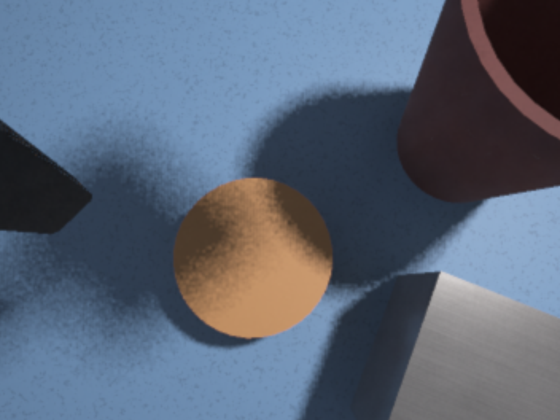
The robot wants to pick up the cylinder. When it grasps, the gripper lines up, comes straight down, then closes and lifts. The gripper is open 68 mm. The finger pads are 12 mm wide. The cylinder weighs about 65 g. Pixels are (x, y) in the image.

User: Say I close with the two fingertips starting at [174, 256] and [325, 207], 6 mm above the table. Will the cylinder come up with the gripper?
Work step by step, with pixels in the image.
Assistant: Way in: clear.
The fingers overlap it by 18 mm from their tips.
Width at the pads: 60 mm
Once gripped, the pads press on it about 10° from head-on.
Weight: about 65 g
Center of mass: [254, 257], 11 mm horizontally from the middle of where it's gripped
The pads can hold that.
Answer: Yes.
